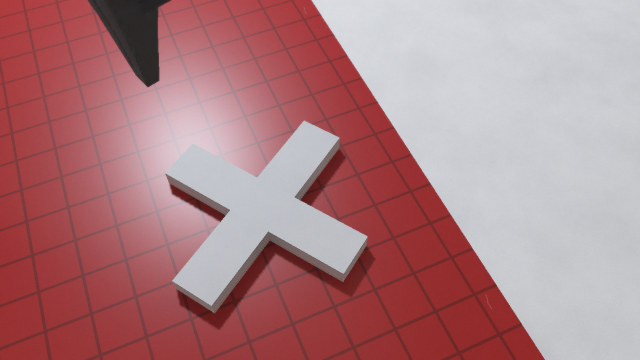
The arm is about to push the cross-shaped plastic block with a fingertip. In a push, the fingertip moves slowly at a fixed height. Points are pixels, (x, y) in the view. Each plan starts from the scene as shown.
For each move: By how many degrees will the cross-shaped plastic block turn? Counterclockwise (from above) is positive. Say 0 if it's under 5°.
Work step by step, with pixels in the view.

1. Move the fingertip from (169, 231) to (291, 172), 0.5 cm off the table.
Center of mass: (263, 208)
Looking along the push, its line passes 1.6 cm left of the center of mass.
Pushing on the left turns it clockwise.
Answer: -36

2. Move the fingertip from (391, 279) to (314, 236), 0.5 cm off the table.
Center of mass: (263, 208)
The line of the push goes through the center of mass.
That leaves almost no lever to turn it.
Answer: 0

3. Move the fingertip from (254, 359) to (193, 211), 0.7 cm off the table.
Center of mass: (263, 208)
Looking along the push, its line passes 4.3 cm left of the center of mass.
Pushing on the left turns it clockwise.
Answer: -41

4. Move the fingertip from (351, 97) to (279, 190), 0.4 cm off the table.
Center of mass: (263, 208)
The line of the push goes through the center of mass.
That leaves almost no lever to turn it.
Answer: 0

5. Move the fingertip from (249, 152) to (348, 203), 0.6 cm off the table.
Center of mass: (263, 208)
Looking along the push, its line passes 3.3 cm left of the center of mass.
Pushing on the left turns it clockwise.
Answer: -45

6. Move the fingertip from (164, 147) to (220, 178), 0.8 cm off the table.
Center of mass: (263, 208)
Looking along the push, its line passes 0.3 cm left of the center of mass.
That leaves almost no lever to turn it.
Answer: 0
